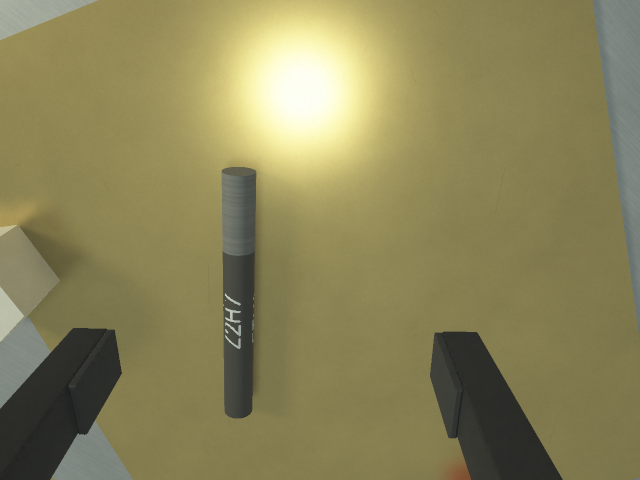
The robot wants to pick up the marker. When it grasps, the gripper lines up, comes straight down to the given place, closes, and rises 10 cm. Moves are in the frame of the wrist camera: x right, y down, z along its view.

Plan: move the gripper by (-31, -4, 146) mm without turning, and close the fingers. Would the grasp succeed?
No

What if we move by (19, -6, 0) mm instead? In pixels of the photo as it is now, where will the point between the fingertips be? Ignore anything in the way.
(362, 325)

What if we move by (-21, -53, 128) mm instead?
(252, 179)

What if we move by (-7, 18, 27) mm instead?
(259, 396)

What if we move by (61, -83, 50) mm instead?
(481, 54)

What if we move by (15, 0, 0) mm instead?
(345, 352)

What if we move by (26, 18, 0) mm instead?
(391, 434)

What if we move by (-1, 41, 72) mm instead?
(288, 423)

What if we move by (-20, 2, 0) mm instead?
(183, 363)
